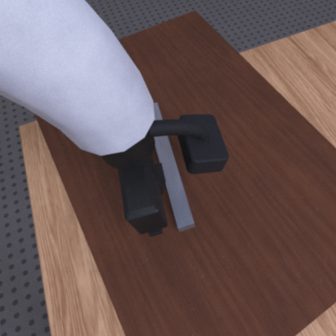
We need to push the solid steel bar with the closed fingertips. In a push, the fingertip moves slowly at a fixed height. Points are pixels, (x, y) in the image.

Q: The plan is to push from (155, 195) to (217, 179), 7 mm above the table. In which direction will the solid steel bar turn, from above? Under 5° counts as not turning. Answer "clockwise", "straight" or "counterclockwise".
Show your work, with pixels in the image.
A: In the image, it goes mostly right.
The center of mass is at (167, 160).
The push's line passes below the center of mass.
Pushing right, below the center of mass, turns it counterclockwise.
Answer: counterclockwise
